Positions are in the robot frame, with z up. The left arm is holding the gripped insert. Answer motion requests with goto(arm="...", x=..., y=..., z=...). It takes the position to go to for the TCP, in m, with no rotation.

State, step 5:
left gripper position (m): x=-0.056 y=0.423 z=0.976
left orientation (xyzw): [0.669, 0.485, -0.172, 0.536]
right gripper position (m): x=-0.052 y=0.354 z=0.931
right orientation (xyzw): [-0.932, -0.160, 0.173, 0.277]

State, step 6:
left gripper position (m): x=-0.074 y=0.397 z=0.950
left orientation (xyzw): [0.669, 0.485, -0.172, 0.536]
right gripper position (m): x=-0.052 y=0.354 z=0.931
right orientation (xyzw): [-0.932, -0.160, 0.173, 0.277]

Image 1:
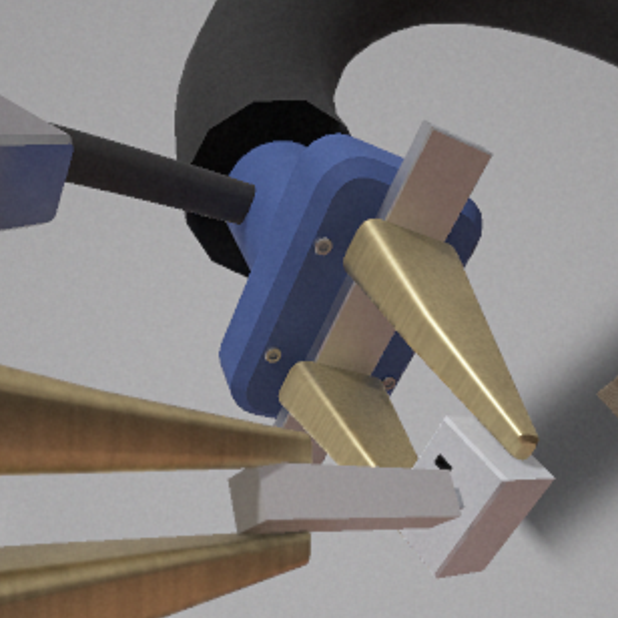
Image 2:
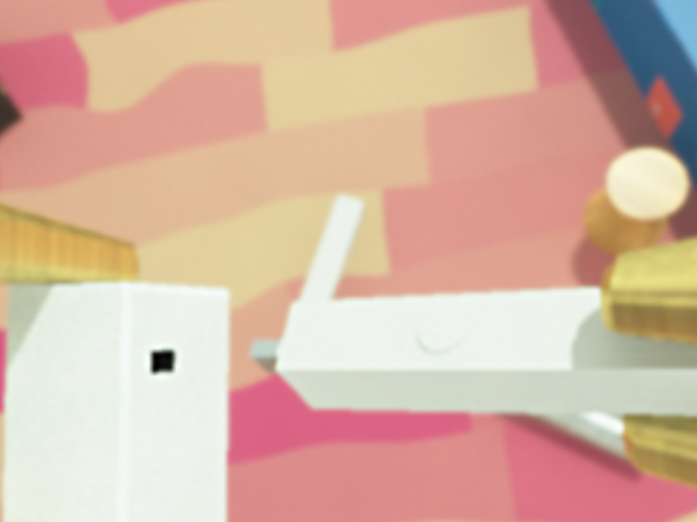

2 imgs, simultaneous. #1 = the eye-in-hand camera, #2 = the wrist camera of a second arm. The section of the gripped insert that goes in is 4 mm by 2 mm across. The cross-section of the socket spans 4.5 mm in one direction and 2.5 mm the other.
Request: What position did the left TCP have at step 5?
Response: x=-0.056 y=0.423 z=0.976
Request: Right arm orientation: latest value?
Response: [-0.932, -0.160, 0.173, 0.277]
